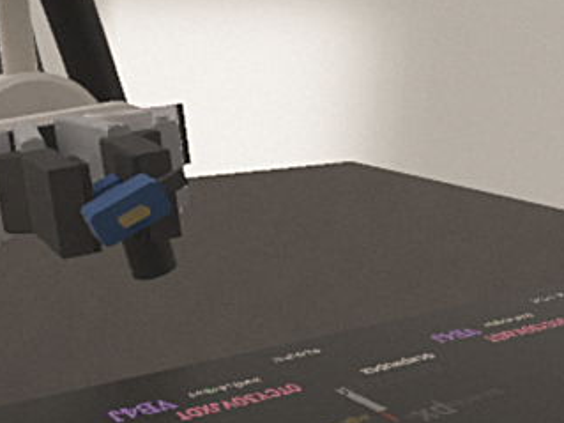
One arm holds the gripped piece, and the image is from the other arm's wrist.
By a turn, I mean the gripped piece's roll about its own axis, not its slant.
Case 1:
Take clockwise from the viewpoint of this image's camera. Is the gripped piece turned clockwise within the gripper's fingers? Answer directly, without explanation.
No
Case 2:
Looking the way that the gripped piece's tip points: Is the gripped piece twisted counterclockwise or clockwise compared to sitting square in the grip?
Clockwise
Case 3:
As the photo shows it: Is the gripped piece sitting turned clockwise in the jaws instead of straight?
No
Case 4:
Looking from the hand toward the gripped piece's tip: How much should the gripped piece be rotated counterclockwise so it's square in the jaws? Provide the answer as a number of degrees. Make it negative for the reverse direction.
+20
